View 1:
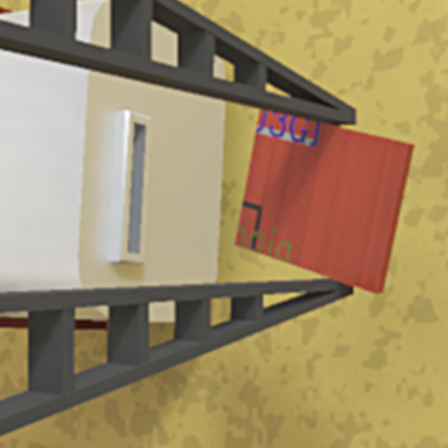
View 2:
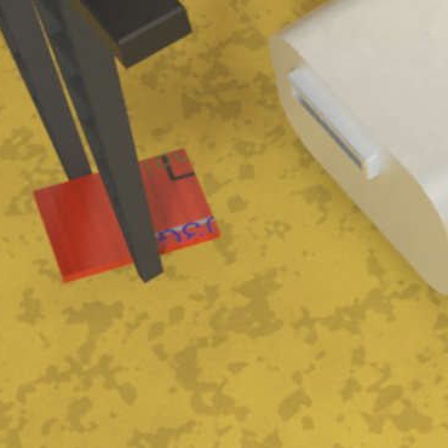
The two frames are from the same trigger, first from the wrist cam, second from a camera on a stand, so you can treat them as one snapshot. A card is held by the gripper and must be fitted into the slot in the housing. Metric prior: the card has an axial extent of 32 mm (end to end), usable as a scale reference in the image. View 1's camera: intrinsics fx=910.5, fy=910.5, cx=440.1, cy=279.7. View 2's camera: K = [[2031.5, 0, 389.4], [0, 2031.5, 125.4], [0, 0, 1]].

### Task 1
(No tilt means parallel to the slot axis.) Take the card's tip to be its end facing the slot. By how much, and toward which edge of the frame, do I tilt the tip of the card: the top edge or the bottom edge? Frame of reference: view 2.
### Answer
16° toward the top edge
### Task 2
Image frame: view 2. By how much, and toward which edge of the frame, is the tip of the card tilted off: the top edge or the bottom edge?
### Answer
16° toward the bottom edge
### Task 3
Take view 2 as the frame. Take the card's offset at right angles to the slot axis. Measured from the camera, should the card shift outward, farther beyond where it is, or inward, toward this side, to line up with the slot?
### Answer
Outward
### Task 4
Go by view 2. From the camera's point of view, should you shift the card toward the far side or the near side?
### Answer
The far side
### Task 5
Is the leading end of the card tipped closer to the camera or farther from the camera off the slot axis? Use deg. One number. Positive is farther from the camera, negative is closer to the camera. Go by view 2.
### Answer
-4
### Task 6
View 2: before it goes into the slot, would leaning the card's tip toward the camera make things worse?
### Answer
yes
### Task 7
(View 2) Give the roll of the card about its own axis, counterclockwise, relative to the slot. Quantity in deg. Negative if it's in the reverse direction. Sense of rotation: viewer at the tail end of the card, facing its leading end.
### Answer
5
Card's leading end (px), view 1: [250, 177]
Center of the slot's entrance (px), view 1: [136, 188]
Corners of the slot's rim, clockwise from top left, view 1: [133, 121], [146, 125], [139, 254], [127, 252]
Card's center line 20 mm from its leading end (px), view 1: [337, 202]
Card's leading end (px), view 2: [202, 191]
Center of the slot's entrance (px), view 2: [326, 127]
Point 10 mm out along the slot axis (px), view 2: [286, 152]
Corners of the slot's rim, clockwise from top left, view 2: [291, 85], [360, 161], [362, 171], [292, 95]
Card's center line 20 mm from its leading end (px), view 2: [106, 219]
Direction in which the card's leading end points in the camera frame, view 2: [0.93, -0.27, 0.23]
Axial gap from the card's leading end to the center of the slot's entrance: 30.2 mm
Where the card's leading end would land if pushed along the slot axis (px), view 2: [324, 115]
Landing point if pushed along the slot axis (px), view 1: [120, 184]
